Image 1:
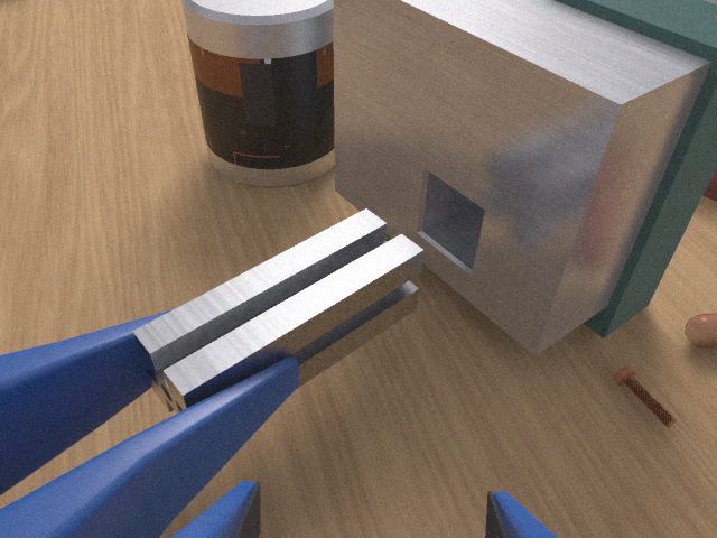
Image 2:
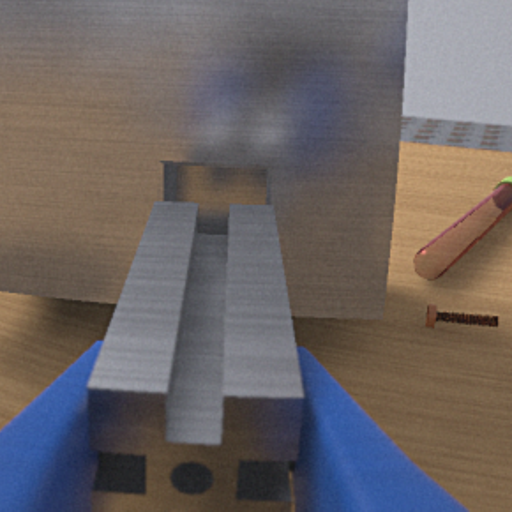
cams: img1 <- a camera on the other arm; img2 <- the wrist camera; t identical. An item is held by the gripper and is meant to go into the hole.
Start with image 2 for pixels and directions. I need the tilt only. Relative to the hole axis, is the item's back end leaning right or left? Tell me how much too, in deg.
Right, 4 degrees
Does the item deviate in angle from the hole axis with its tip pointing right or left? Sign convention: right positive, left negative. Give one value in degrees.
-4
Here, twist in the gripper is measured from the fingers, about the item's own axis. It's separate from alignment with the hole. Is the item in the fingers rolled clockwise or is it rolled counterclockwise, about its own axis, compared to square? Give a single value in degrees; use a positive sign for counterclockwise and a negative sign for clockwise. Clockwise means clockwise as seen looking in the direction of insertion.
0
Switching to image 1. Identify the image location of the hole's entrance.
(448, 222)
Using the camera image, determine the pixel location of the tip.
(391, 259)
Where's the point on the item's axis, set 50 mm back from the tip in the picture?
(218, 362)
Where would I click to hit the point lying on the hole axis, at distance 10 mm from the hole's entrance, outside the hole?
(420, 236)
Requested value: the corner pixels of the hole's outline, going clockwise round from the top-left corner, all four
(426, 172), (481, 211), (470, 272), (419, 232)
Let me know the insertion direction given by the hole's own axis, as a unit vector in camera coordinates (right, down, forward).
[0.80, -0.40, 0.45]
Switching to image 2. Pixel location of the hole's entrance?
(213, 218)
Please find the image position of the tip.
(212, 258)
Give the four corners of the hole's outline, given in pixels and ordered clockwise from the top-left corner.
(162, 165), (267, 170), (262, 269), (161, 262)
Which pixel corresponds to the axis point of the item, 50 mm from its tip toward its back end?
(197, 414)
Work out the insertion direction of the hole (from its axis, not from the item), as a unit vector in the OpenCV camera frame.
[0.13, -0.14, 0.98]
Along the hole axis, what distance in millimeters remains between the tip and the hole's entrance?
20.9 mm
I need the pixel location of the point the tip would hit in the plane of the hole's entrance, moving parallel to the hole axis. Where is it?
(222, 221)
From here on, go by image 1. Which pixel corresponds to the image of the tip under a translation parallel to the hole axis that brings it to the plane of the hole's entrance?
(452, 228)
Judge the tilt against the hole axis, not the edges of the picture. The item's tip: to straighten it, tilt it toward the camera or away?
Toward, by 2°.
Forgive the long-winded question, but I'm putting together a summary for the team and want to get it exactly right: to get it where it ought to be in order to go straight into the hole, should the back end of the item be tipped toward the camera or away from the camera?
Away
